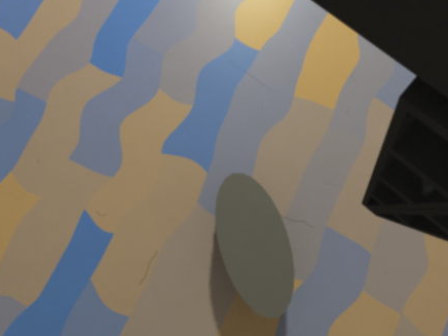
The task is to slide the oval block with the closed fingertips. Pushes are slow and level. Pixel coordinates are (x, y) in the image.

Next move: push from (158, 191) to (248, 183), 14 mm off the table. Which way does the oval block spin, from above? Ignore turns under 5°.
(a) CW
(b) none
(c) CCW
a

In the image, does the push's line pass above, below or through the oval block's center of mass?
Above it

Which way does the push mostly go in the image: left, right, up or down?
right
